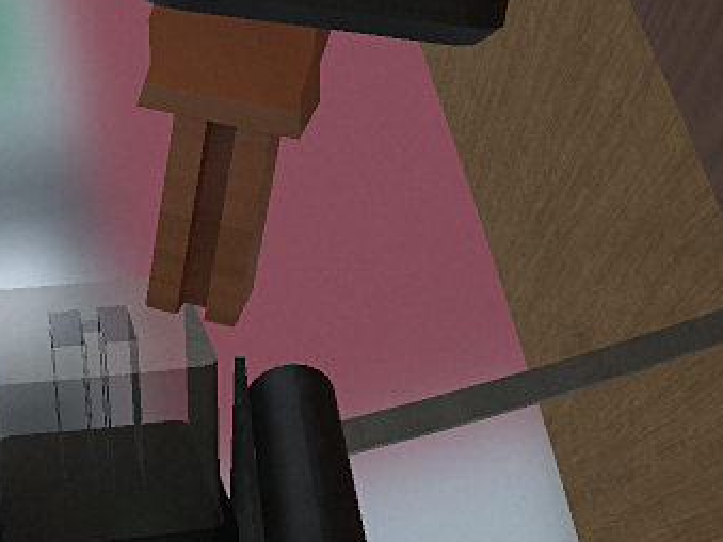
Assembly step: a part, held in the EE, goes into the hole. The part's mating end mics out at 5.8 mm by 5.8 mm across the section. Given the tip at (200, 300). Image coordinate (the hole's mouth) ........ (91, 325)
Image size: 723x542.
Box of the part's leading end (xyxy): [145, 276, 251, 326]
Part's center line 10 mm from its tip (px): (224, 155)
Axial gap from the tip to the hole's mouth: 6.8 mm
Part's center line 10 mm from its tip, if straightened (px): (195, 153)
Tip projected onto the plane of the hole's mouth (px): (202, 391)
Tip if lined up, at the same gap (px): (86, 243)

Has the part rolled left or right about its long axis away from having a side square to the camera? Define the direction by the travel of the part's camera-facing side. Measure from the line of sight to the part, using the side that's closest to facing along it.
Left

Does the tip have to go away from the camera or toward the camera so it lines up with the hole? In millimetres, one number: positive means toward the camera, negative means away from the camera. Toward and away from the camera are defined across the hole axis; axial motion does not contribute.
-11.1

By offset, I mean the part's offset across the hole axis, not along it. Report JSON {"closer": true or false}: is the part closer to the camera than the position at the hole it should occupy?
{"closer": true}

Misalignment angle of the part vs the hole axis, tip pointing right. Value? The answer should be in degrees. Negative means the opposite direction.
-10

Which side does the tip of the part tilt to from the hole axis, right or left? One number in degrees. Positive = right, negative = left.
-10

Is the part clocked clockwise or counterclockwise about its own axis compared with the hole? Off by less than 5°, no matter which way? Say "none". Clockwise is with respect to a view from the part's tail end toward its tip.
Clockwise

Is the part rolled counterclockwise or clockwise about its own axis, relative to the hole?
Clockwise

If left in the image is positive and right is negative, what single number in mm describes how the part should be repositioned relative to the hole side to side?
+7.6 mm
